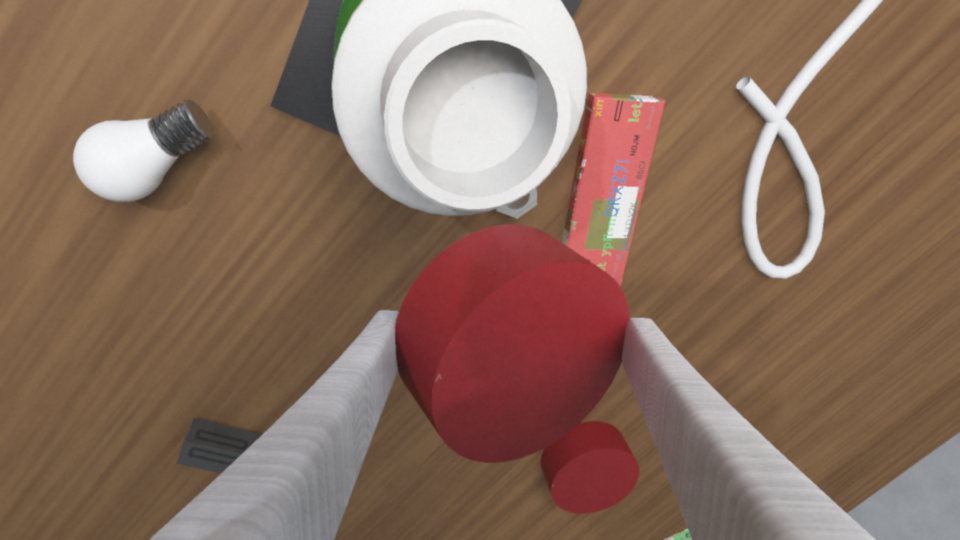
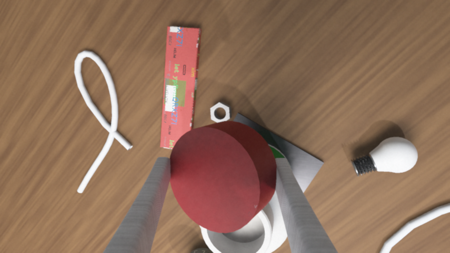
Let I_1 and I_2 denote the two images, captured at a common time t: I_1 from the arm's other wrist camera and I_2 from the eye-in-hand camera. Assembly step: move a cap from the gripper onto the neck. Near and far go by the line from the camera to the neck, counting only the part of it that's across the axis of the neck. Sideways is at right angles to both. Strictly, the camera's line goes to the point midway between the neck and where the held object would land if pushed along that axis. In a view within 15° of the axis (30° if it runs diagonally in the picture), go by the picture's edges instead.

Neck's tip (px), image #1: (481, 123)
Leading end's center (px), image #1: (489, 321)
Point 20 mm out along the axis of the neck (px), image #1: (503, 154)
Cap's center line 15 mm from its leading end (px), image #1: (526, 357)
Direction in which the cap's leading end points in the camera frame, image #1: [-0.47, -0.43, 0.77]
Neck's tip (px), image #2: (235, 230)
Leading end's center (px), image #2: (232, 168)
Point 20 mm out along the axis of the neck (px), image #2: (226, 252)
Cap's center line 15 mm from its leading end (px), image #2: (215, 177)
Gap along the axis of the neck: 13.7 mm
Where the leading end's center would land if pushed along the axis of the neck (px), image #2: (237, 160)
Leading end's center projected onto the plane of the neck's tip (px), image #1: (478, 289)
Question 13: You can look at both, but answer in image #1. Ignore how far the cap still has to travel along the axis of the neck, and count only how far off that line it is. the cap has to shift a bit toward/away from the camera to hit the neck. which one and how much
toward, 37.0 mm
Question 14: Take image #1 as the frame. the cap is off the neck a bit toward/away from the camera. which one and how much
away, 37.0 mm
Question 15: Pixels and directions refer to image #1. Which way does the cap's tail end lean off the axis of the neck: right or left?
Right
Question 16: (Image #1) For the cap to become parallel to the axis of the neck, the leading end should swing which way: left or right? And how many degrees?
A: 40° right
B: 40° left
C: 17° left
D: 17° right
D
